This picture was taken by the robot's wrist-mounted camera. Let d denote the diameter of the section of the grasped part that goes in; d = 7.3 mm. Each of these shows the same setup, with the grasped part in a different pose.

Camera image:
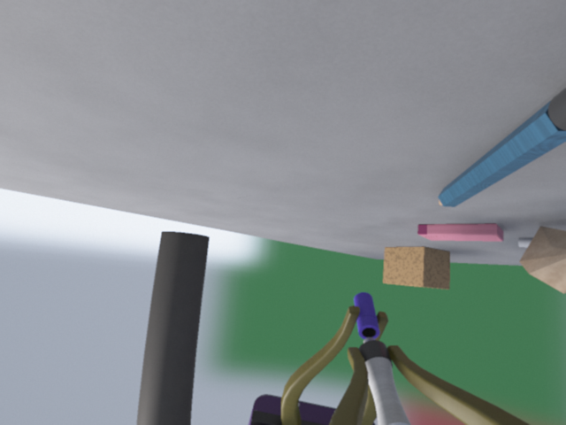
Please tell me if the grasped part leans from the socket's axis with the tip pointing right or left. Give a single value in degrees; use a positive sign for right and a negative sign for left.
-5
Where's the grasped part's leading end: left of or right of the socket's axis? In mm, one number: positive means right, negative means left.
-0.5
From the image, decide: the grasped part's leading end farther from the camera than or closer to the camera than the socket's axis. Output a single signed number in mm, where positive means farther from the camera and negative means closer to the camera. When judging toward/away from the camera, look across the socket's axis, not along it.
2.7
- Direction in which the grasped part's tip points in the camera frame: [-0.01, -0.46, 0.89]
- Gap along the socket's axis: 3.9 mm

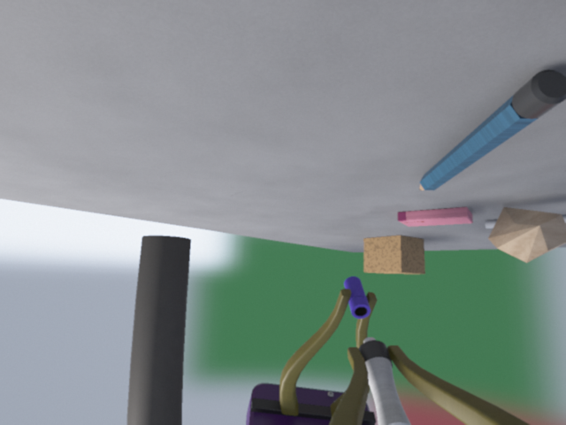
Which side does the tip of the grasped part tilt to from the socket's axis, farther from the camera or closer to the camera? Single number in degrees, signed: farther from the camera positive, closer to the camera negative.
0
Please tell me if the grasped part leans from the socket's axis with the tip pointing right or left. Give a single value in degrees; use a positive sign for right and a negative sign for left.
0
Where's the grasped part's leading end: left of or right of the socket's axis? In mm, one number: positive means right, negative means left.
0.0
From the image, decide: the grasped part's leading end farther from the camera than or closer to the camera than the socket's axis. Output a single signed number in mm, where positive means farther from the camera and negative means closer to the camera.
0.0
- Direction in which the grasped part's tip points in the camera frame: [-0.01, -0.46, 0.89]
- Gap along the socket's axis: 23.7 mm
